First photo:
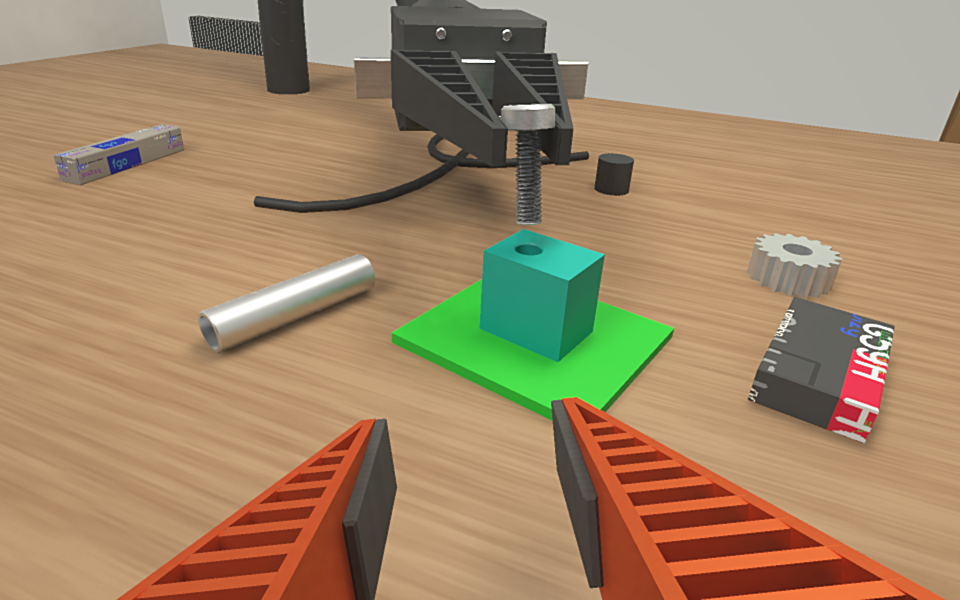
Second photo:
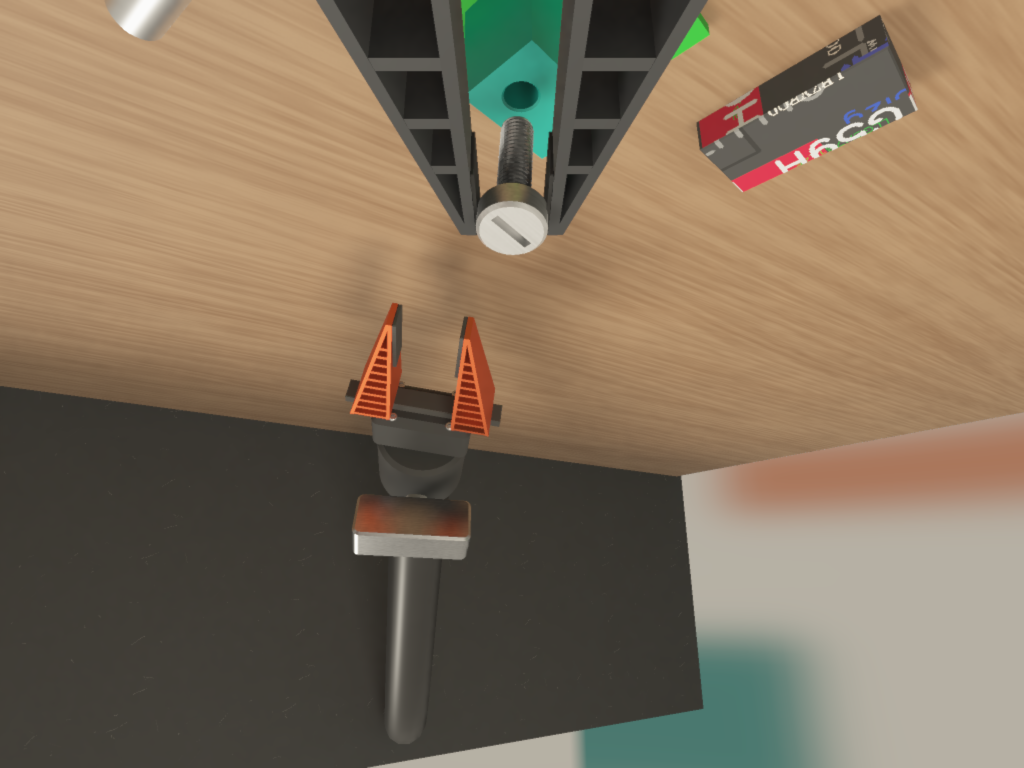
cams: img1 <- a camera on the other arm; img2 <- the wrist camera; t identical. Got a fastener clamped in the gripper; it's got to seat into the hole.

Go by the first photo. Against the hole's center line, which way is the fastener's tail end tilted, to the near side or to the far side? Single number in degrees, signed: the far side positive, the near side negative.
11
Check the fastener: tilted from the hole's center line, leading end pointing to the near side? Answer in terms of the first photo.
Yes
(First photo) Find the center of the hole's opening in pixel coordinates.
[528, 248]
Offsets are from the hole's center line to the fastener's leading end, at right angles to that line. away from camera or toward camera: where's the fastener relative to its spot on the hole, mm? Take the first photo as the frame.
toward camera, 1.4 mm
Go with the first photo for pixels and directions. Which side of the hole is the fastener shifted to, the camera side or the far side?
The camera side, 1.4 mm.
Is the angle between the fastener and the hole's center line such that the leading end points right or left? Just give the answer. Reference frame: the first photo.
Right
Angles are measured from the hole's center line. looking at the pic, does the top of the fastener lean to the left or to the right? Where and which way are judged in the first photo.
left
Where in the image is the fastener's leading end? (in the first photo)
[529, 222]
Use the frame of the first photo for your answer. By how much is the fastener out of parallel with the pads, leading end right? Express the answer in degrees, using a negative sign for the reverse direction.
2
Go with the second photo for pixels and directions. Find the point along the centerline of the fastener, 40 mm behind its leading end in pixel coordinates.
[511, 225]
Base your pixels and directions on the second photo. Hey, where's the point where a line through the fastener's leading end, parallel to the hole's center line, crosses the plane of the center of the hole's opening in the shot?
[517, 100]
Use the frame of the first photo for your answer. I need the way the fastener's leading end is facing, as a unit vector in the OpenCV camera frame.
[0.03, 0.95, 0.32]
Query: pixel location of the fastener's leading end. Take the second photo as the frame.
[517, 129]
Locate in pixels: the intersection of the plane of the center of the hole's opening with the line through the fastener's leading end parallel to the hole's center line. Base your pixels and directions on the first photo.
[526, 250]
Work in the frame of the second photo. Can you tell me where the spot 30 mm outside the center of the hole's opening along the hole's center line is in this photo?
[521, 178]
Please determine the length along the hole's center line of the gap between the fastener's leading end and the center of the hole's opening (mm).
11.4 mm
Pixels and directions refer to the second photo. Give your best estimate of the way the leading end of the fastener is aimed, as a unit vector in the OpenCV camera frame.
[0.04, -0.86, 0.51]
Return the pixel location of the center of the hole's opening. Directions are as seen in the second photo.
[521, 97]
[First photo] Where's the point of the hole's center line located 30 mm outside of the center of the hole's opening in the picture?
[535, 173]
